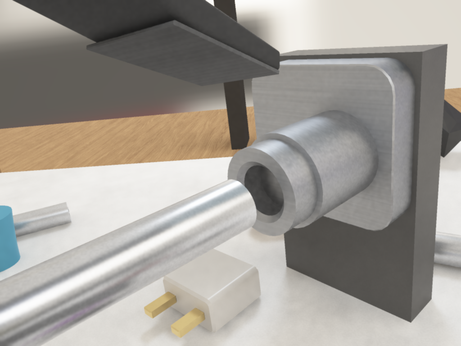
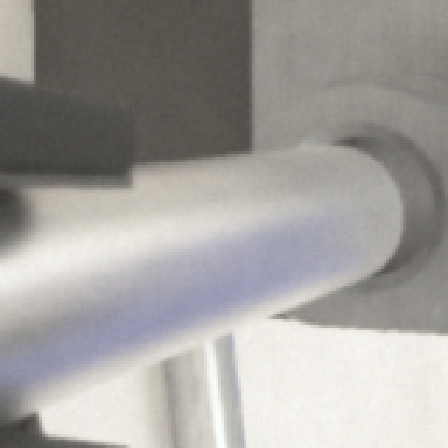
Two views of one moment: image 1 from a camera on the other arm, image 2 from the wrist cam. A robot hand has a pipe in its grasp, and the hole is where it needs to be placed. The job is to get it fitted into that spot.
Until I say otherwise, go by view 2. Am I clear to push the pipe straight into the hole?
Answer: Yes. It's lined up and straight, so guide it straight in.
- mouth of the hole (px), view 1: (259, 192)
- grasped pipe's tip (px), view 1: (237, 204)
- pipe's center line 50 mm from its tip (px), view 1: (97, 274)
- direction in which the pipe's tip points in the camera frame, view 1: [0.73, -0.32, 0.60]
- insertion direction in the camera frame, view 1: [0.73, -0.32, 0.60]
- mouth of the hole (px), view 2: (358, 207)
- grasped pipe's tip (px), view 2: (333, 214)
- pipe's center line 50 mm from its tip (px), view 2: (174, 254)
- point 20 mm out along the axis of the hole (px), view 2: (310, 219)
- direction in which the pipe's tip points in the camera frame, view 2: [0.52, -0.03, 0.85]
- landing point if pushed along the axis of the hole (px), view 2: (357, 208)
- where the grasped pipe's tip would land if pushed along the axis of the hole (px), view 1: (259, 193)
